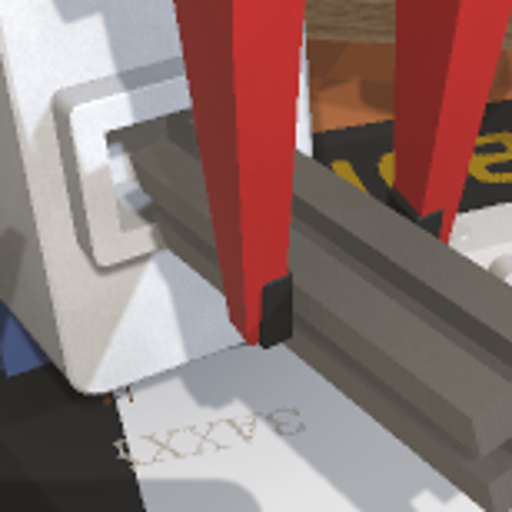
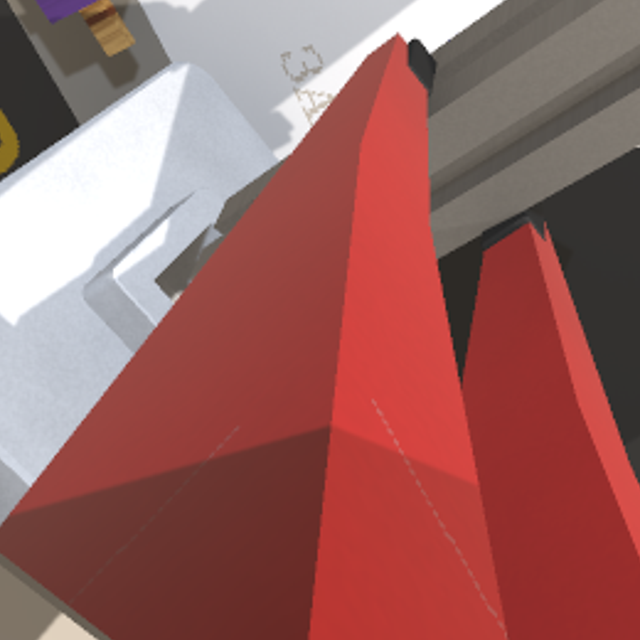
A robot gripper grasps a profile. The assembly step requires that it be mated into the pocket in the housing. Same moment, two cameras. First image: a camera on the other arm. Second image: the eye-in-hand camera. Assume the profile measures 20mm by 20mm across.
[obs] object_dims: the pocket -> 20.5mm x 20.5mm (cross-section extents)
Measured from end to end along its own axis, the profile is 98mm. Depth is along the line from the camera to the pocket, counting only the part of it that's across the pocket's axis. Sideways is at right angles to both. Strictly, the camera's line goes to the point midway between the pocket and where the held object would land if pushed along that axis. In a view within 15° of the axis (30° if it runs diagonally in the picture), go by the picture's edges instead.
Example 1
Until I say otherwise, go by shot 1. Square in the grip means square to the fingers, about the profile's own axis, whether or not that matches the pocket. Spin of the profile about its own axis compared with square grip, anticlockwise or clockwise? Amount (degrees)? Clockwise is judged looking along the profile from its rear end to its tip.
Anticlockwise, 9°

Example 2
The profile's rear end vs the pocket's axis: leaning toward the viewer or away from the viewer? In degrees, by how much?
Away, 1°

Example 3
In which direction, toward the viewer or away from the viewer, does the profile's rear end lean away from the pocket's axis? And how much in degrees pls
Away, 1°

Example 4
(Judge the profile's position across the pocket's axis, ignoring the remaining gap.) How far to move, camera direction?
1.8 mm away from the camera.

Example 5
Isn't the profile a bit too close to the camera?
Yes

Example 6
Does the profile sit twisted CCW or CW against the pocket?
It sits twisted 14° CCW.

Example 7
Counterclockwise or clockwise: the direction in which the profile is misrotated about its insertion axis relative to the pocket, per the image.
counterclockwise
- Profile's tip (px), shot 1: x=193, y=175
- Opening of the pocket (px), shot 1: x=162, y=169
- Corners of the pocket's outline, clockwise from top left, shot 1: x=104, y=132, x=204, y=103, x=216, y=203, x=121, y=233
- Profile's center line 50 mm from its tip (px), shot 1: x=346, y=287
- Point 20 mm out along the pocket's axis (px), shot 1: x=210, y=209
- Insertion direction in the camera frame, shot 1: [-0.50, -0.54, 0.68]
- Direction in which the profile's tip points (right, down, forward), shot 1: [-0.53, -0.52, 0.67]
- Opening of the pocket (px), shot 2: x=221, y=292
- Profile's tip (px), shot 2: x=253, y=272
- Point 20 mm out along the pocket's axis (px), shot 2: x=294, y=250
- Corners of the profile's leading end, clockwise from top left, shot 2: x=226, y=199, x=309, y=266, x=280, y=347, x=188, y=278
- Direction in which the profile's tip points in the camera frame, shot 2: [-0.76, 0.40, 0.52]
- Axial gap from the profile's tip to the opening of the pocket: 12.2 mm
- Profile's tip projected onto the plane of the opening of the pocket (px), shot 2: x=209, y=297
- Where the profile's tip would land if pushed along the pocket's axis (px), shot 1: x=164, y=152
